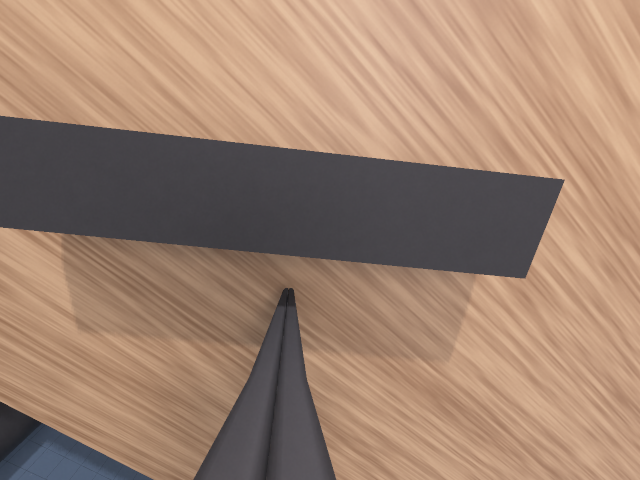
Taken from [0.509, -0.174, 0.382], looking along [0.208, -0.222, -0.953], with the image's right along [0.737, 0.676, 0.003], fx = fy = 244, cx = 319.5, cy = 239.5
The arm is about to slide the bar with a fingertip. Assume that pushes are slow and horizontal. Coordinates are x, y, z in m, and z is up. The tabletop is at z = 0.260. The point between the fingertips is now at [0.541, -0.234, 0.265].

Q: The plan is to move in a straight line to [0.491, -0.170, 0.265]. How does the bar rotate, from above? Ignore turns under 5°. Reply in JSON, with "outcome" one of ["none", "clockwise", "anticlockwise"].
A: {"outcome": "anticlockwise"}

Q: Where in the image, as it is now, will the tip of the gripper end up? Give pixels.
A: [297, 126]
